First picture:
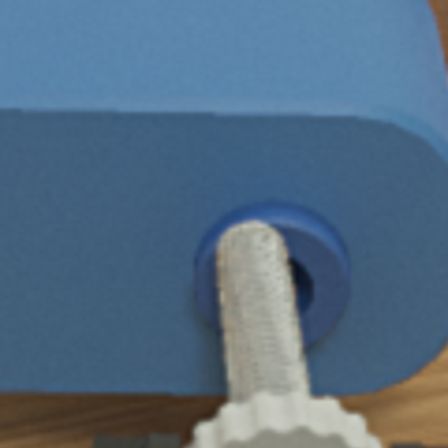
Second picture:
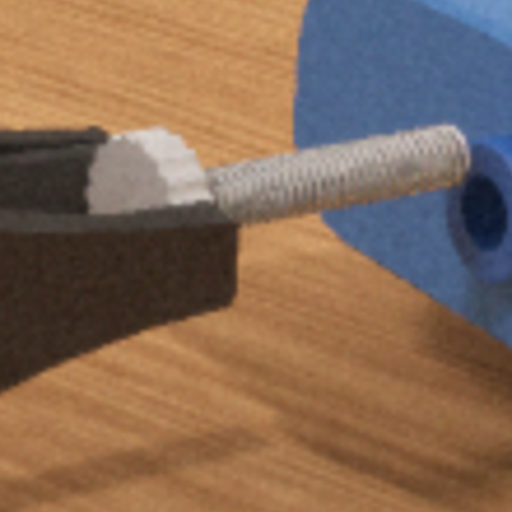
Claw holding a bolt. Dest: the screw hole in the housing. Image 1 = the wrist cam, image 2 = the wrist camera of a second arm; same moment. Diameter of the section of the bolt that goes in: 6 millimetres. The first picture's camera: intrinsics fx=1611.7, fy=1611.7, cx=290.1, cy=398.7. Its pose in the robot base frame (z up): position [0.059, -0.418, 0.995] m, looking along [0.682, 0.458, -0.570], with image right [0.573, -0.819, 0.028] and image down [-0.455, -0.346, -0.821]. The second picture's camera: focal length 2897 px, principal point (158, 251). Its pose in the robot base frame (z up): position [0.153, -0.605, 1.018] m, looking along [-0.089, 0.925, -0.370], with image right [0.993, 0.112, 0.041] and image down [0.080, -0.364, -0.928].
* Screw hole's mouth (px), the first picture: (272, 290)
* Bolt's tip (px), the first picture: (250, 251)
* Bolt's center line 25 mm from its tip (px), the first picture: (273, 421)
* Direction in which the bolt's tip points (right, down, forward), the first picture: [-0.09, -0.56, 0.82]
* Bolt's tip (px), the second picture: (450, 155)
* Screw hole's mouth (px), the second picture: (484, 213)
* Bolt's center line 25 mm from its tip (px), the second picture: (231, 196)
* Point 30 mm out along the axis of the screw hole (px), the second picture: (209, 261)
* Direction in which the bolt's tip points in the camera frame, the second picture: [0.83, -0.17, 0.53]
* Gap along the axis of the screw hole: 3.0 mm
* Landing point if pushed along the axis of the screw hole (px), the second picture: (477, 150)
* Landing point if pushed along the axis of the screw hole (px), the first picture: (251, 234)
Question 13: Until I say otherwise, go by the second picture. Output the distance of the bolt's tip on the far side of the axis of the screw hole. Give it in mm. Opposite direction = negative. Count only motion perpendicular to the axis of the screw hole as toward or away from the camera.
-0.5
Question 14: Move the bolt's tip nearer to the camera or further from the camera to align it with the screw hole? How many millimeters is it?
Further, 0.5 mm
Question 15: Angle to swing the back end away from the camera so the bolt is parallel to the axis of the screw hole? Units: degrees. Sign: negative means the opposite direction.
4
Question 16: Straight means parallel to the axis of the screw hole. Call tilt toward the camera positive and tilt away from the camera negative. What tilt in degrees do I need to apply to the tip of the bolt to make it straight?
+4°
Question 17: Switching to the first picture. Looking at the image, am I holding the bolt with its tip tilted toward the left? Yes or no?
Yes
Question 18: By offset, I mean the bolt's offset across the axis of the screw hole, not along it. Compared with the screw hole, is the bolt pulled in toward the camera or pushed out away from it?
Pulled in
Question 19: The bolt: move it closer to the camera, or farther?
Farther
